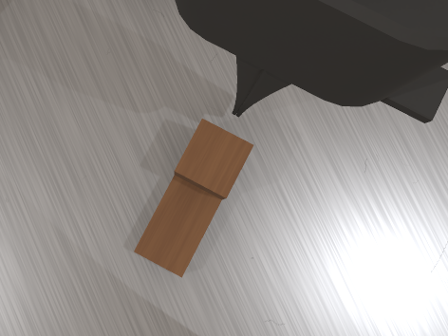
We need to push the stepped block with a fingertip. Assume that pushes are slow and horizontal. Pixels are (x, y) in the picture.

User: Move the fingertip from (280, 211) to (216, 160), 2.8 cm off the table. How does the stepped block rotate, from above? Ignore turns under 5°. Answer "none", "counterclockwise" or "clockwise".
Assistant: counterclockwise
